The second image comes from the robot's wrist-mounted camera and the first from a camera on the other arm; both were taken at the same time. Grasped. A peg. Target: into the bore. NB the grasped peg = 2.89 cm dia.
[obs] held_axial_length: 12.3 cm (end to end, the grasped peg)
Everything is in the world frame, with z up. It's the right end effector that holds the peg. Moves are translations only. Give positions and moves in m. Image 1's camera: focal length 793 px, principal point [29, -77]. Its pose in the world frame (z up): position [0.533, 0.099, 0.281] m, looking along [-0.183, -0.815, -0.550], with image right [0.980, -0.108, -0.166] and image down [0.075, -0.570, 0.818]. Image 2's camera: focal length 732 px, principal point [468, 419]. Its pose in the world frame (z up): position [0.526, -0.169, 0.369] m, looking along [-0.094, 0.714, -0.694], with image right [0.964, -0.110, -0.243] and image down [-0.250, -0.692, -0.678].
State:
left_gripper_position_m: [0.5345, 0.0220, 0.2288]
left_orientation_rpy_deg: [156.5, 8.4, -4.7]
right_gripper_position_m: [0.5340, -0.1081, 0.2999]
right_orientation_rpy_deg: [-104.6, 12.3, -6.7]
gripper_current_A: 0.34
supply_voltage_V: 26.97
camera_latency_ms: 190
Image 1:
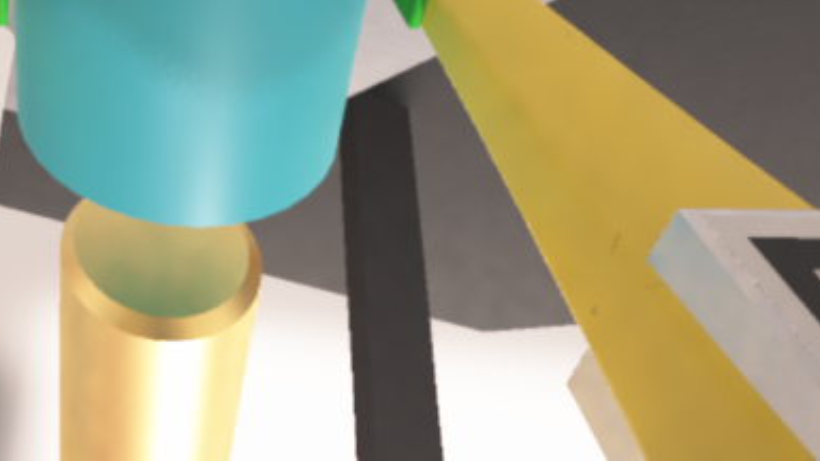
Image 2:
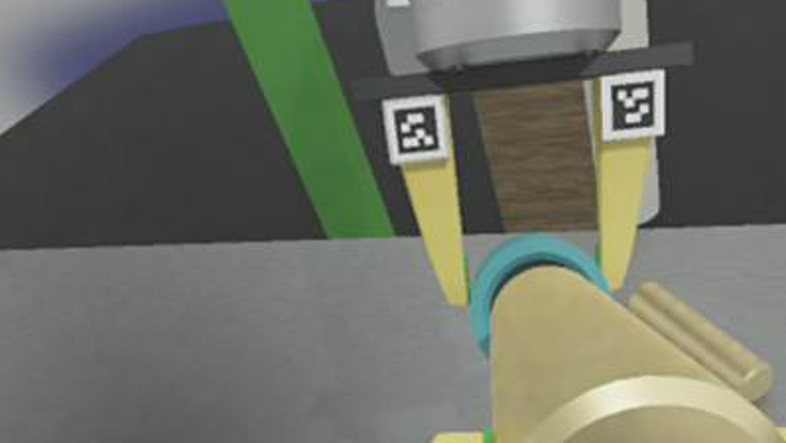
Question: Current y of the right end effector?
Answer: -0.1081
